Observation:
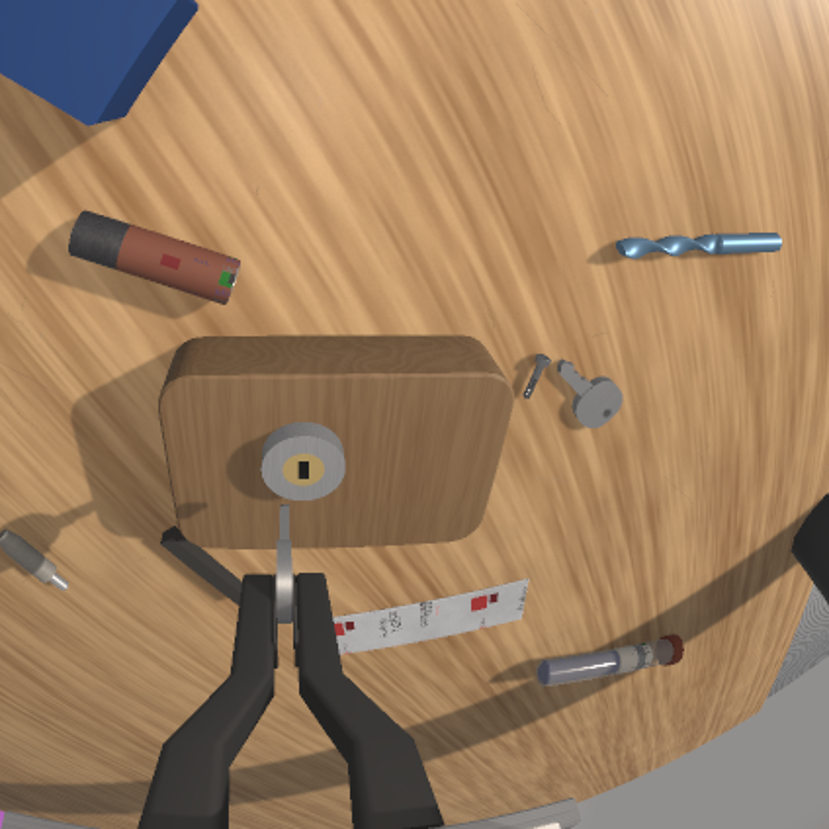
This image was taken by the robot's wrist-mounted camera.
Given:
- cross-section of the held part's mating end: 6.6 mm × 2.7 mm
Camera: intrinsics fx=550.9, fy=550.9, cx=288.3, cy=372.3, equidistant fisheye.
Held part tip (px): (285, 507)
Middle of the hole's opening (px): (303, 470)
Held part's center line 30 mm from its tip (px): (284, 586)
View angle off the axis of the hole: 40 deg
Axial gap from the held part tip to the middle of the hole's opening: 10 mm
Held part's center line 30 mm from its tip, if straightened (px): (286, 587)
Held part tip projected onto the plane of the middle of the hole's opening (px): (284, 485)

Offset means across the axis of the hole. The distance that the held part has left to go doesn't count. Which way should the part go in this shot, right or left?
It should go right.

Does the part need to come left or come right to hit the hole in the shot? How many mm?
Right, 6 mm

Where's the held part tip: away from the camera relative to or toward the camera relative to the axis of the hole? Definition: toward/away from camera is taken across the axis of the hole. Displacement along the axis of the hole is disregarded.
Away

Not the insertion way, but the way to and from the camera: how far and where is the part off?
6 mm too far from the camera

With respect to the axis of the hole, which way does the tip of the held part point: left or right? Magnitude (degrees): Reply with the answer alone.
Right, 1 deg
